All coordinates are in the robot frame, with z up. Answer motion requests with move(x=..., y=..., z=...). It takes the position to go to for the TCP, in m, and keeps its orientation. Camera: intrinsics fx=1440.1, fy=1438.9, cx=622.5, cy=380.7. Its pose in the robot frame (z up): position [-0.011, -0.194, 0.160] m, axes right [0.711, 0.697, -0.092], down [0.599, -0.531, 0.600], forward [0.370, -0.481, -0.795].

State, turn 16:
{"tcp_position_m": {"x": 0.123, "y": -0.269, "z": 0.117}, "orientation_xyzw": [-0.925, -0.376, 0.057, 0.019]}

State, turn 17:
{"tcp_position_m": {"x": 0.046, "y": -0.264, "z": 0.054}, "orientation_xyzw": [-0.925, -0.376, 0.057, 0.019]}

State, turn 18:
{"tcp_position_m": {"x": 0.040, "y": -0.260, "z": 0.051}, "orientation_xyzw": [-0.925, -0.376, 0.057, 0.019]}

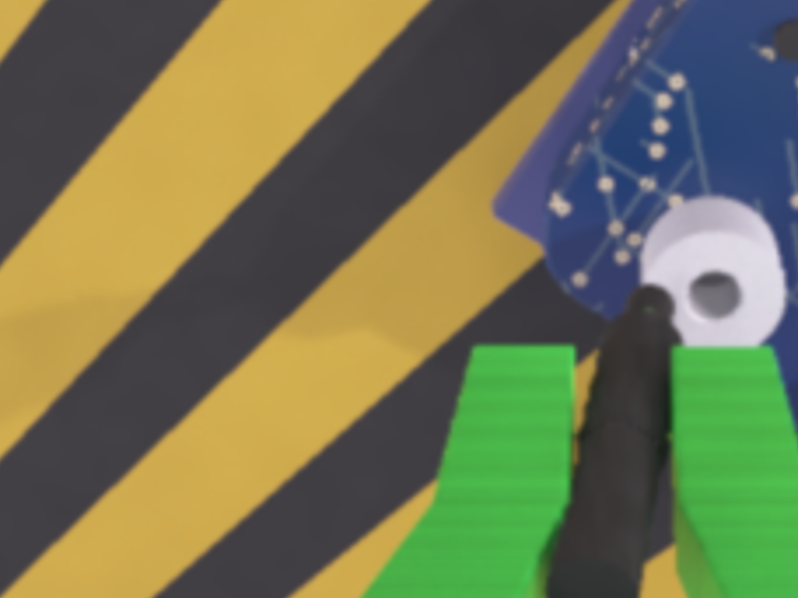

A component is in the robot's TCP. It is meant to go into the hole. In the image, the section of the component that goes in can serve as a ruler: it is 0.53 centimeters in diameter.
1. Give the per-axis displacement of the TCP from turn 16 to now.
{"x": -0.083, "y": 0.009, "z": -0.066}
